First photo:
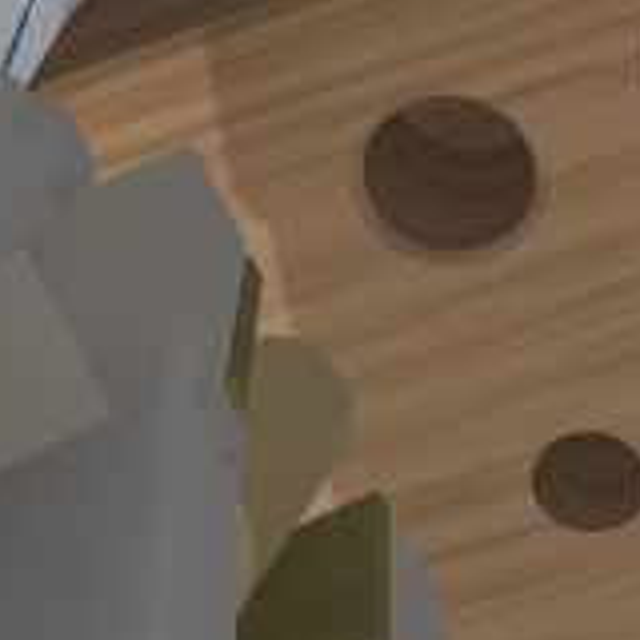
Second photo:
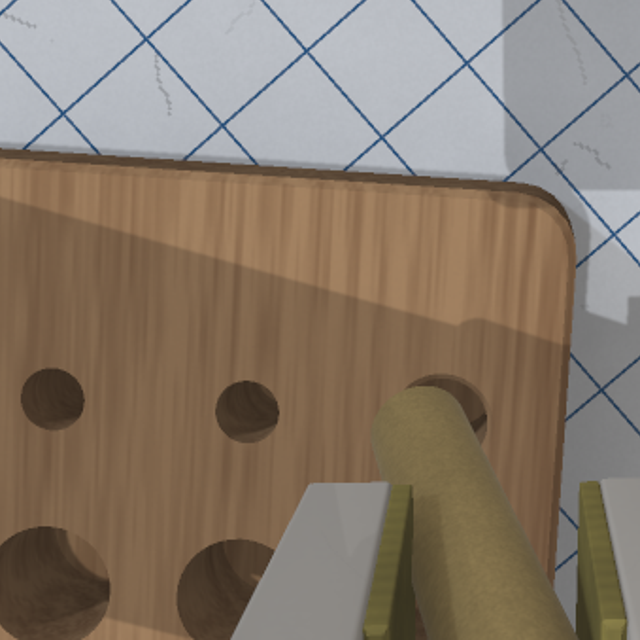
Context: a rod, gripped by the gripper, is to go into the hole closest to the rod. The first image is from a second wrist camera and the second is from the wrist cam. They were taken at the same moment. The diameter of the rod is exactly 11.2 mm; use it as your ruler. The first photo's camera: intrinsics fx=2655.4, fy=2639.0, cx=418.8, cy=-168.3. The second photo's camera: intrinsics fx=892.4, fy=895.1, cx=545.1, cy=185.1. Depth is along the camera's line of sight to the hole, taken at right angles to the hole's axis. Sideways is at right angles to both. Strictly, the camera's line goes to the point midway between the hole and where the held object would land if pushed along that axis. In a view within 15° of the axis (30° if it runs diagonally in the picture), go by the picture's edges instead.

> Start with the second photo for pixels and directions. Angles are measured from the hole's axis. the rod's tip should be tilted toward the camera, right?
no

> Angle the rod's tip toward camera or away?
away

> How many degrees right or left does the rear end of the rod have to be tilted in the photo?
22° left.

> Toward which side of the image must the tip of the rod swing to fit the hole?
Right

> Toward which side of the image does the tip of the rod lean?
Left

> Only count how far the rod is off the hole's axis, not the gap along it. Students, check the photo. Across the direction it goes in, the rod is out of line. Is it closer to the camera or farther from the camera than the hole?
Closer

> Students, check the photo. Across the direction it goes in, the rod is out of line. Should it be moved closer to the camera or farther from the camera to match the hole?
Farther

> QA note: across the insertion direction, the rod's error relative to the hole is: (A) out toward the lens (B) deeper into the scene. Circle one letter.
A
